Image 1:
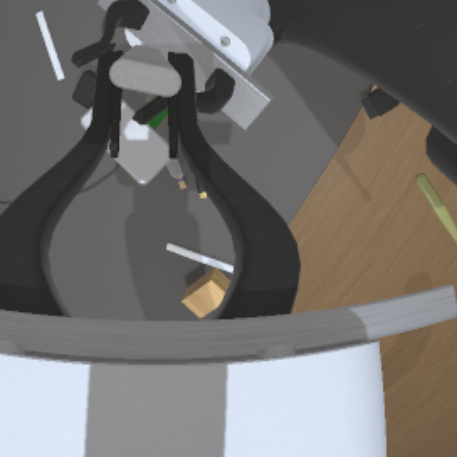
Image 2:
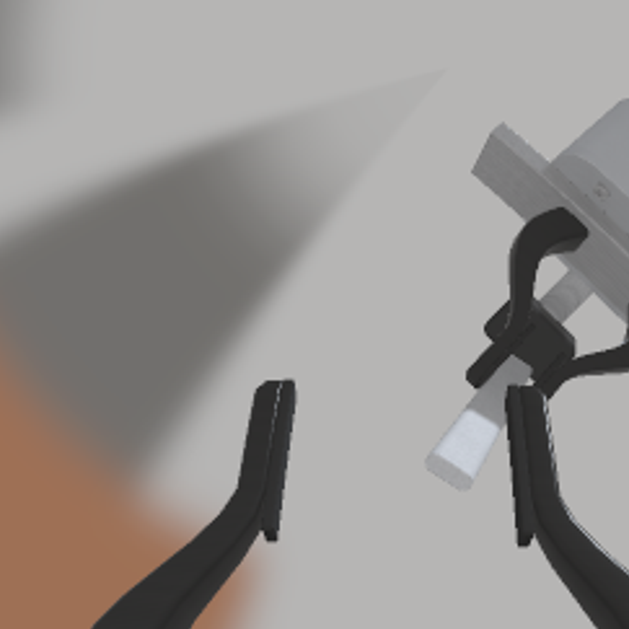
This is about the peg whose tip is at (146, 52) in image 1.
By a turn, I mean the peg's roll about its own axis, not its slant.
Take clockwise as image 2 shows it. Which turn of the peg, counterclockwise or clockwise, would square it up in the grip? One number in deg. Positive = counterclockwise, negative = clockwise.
-10

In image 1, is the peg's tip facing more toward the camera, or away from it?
away
